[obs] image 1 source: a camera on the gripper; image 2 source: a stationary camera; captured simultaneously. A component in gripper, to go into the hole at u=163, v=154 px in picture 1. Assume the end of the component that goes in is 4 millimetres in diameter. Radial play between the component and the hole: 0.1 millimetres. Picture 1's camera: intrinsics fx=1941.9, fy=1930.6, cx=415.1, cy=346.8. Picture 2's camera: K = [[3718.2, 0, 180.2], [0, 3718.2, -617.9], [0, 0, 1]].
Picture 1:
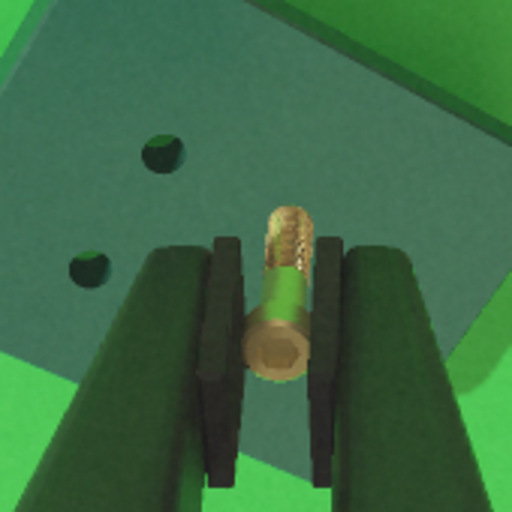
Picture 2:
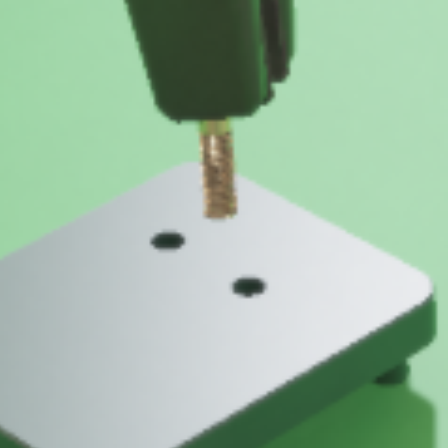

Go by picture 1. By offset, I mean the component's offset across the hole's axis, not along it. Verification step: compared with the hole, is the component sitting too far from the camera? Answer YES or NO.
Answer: YES
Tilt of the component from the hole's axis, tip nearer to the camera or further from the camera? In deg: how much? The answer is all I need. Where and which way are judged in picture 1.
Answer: 1.3 degrees nearer
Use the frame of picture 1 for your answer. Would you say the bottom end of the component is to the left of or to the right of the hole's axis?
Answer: right
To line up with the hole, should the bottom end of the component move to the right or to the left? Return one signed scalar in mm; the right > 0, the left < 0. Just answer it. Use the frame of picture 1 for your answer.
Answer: -9.1
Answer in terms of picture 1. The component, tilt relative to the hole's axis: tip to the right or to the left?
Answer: right
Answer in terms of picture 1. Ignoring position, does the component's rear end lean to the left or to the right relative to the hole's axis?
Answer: left
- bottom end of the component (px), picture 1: x=291, y=223
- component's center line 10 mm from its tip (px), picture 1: x=285, y=285
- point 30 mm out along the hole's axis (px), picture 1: x=206, y=309
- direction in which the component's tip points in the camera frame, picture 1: [0.00, -0.58, 0.81]
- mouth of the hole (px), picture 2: x=248, y=286
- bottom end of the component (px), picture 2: x=220, y=214
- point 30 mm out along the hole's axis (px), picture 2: x=238, y=59
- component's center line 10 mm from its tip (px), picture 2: x=215, y=128
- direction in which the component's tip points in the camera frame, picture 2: [0.07, 0.99, 0.10]
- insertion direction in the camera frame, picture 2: [0.05, 0.94, 0.33]
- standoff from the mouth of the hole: 15.5 mm
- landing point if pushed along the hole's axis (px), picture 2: x=226, y=332
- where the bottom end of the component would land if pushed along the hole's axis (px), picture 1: x=263, y=149
